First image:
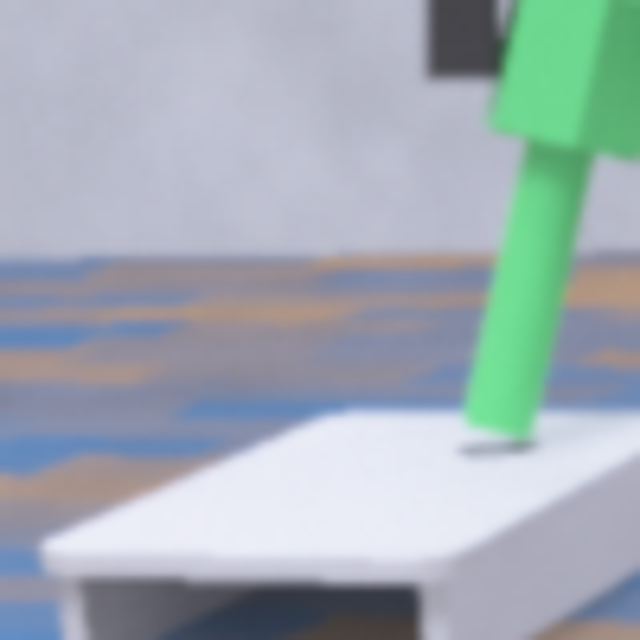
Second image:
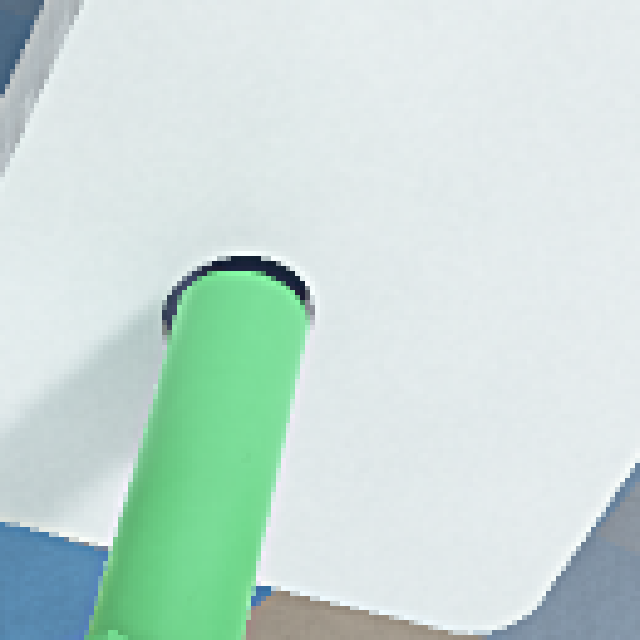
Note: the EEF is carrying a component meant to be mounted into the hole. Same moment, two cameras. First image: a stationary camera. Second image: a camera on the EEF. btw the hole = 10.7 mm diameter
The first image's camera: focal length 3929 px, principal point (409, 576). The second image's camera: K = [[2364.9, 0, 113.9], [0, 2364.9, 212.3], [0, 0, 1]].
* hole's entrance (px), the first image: (498, 448)
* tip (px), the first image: (497, 430)
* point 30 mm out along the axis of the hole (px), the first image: (481, 214)
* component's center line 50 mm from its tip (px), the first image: (584, 41)
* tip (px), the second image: (243, 319)
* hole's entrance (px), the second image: (238, 317)
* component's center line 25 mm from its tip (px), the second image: (175, 595)
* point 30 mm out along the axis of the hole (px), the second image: (301, 628)
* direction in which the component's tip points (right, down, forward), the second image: [0.21, -0.63, 0.75]
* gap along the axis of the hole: 3 mm
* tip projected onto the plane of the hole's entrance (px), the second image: (238, 296)
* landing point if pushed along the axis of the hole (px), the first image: (498, 451)
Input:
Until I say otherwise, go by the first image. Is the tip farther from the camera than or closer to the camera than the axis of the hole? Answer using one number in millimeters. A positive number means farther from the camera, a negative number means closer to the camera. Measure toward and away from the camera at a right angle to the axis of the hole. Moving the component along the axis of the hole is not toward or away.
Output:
-2
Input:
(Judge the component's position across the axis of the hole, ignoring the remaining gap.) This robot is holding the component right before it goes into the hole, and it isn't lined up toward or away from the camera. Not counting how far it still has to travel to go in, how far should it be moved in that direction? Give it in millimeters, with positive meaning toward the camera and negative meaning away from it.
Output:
-2 mm
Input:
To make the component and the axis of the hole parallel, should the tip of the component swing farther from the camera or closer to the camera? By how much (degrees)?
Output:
farther, 4°
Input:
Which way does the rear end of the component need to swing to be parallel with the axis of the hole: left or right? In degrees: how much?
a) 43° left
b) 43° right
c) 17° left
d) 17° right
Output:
c
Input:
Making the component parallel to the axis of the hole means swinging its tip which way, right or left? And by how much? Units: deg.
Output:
right, 17°
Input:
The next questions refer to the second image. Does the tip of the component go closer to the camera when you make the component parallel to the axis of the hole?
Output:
no
